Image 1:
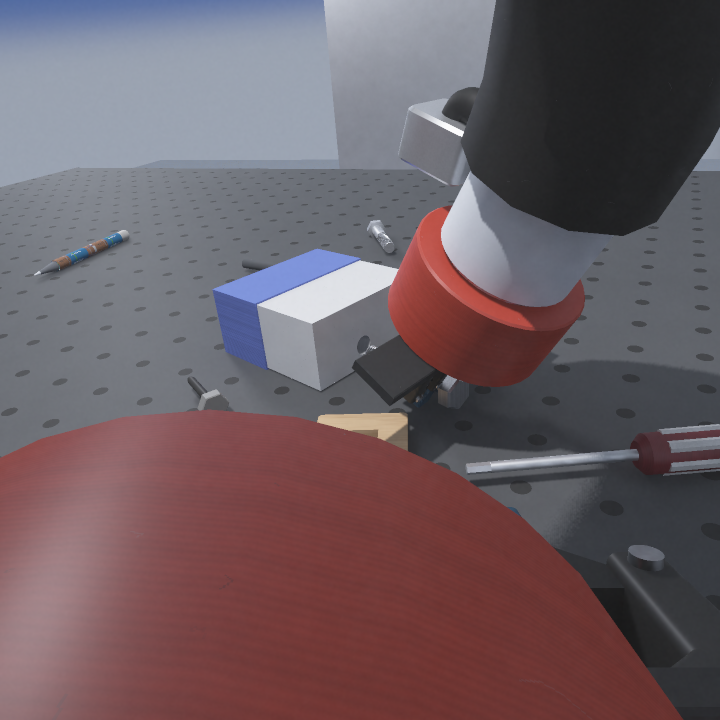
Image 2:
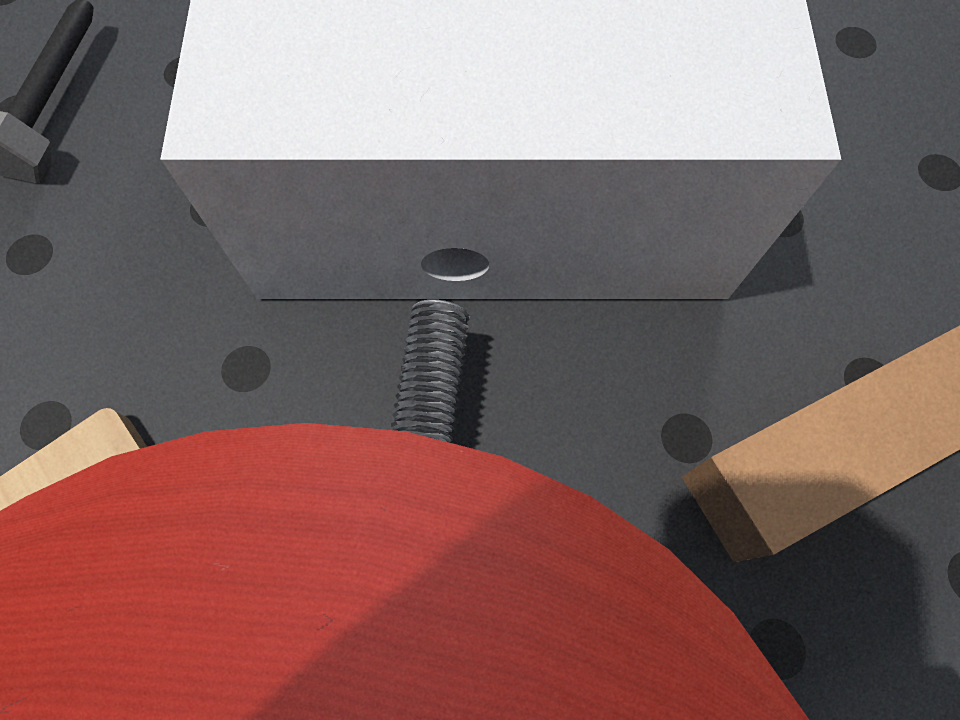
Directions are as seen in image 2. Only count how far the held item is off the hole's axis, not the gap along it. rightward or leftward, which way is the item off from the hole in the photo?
leftward

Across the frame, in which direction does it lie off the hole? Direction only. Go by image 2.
left

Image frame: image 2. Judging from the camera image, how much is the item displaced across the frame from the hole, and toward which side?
2.3 mm toward the left

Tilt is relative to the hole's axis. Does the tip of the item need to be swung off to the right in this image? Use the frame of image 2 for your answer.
No.

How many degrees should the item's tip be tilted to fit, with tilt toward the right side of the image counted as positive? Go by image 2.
-7°

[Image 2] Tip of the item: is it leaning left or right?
Right.

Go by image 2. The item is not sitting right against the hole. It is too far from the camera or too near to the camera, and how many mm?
Too far from the camera, by 2.3 mm.
